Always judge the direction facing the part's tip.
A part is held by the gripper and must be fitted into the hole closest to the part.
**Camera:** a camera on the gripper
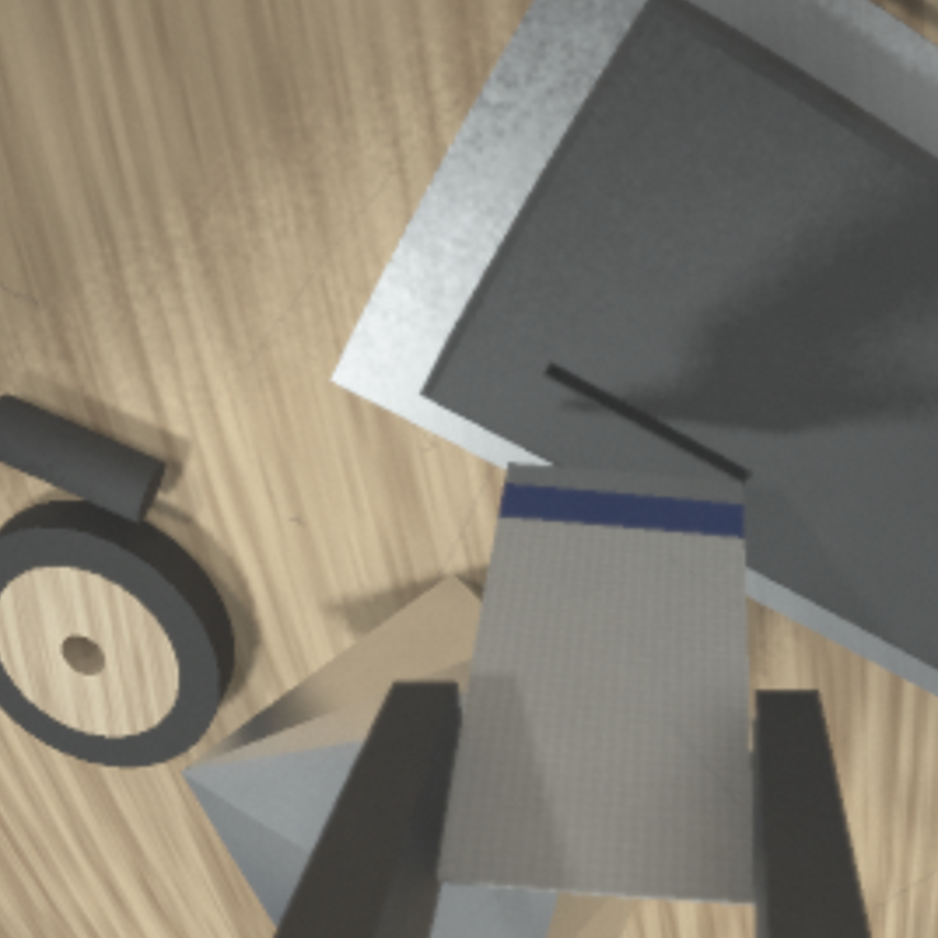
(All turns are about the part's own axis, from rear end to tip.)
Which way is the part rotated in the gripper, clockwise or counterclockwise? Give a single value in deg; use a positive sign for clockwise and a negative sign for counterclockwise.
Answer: -6

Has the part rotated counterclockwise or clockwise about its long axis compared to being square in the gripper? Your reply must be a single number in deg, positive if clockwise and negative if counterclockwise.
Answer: -6

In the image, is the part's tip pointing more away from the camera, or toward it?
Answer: away
